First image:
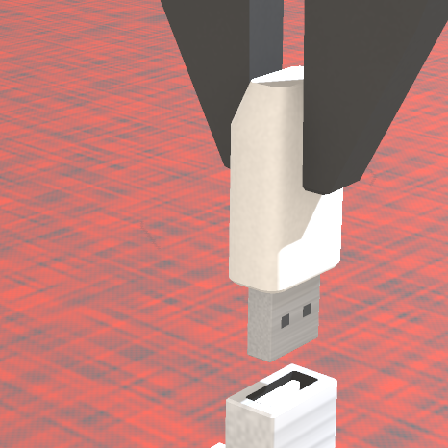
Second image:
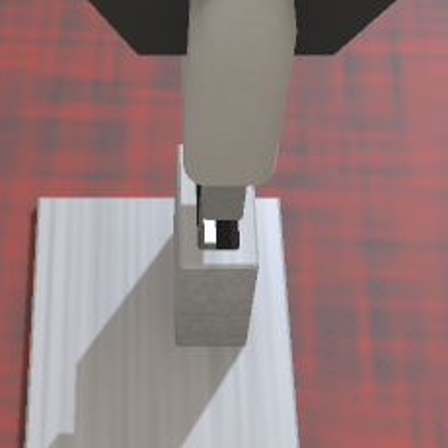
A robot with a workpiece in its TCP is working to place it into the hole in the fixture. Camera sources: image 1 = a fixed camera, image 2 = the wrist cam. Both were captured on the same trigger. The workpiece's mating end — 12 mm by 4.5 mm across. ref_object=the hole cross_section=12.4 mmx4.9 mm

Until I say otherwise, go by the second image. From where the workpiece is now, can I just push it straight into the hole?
Yes. It's lined up and straight, so slide it straight in.

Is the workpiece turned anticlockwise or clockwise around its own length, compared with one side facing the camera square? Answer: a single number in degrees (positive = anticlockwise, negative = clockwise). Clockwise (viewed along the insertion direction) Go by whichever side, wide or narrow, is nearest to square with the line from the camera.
+7.3
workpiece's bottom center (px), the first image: (283, 346)
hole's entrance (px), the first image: (282, 388)
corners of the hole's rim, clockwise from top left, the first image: (244, 397), (294, 370), (319, 379), (270, 407)
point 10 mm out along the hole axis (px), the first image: (284, 327)
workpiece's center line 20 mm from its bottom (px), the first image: (286, 220)
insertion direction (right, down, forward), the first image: [0.00, 0.94, 0.34]
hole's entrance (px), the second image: (217, 202)
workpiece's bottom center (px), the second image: (220, 173)
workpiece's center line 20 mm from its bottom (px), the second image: (230, 72)
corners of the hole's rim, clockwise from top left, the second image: (194, 157), (235, 157), (240, 250), (198, 250)
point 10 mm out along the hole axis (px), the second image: (221, 158)
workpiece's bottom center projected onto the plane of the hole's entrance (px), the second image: (217, 204)
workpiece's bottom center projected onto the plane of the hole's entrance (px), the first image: (281, 388)
